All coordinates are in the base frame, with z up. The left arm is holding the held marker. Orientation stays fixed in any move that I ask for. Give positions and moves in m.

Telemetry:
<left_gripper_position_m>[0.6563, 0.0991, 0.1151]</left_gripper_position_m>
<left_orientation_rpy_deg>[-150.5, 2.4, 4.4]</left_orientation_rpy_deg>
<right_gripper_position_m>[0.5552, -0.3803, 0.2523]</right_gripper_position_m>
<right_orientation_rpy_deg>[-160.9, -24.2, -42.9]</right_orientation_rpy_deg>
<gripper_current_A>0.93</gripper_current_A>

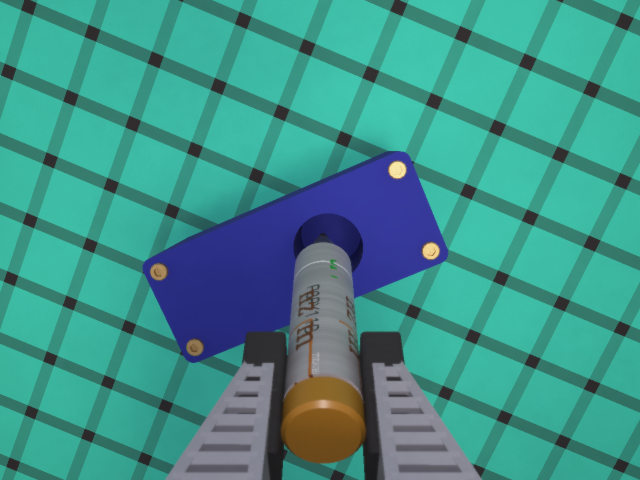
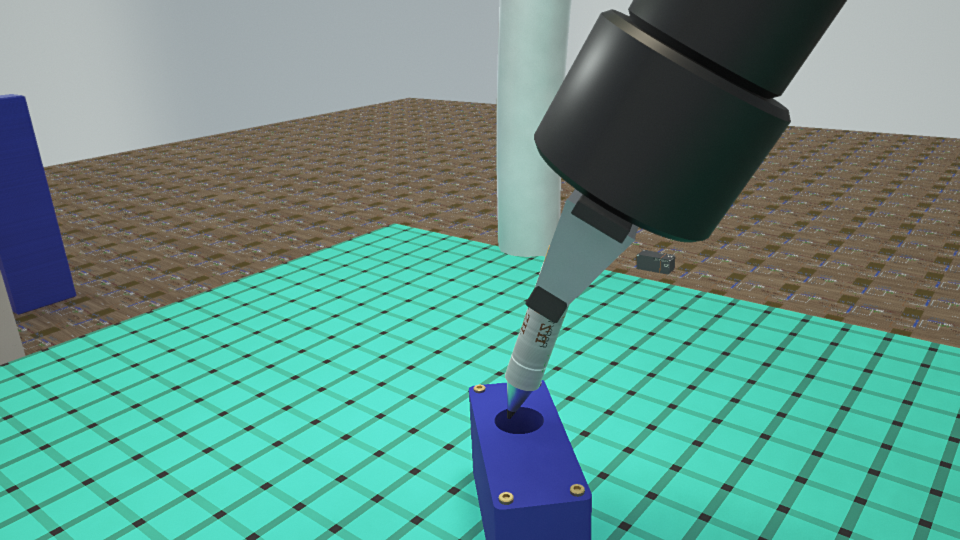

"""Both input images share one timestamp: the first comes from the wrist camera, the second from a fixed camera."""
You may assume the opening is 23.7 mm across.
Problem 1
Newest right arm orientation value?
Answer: [-160.9, -24.2, -42.9]
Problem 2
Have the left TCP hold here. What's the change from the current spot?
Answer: [0.0000, 0.0000, 0.0000]
